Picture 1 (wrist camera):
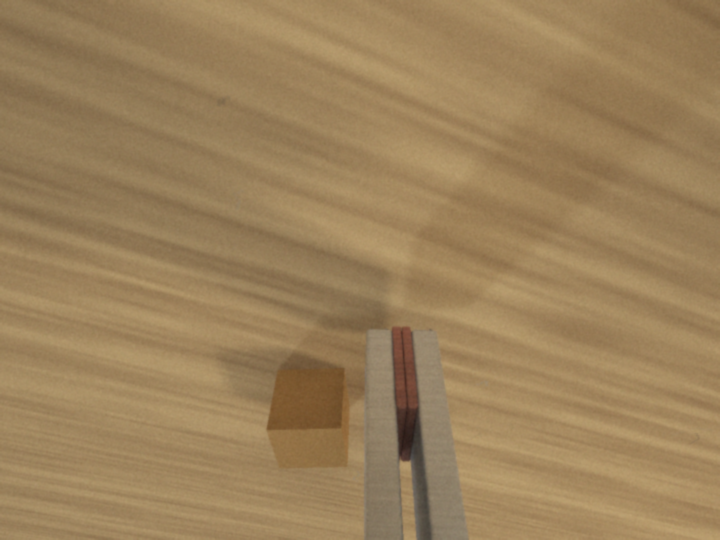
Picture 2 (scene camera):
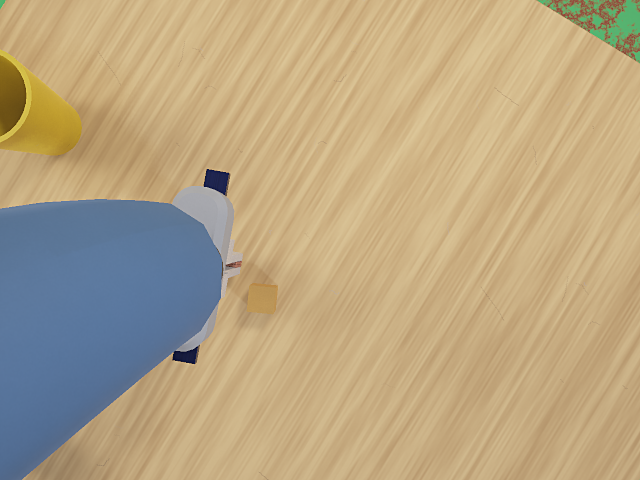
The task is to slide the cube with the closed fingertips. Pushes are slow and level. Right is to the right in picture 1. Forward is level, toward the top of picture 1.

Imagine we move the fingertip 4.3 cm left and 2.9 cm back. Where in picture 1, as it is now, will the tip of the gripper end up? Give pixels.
[254, 415]

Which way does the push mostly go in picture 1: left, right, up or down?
left

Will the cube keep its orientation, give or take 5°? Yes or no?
No
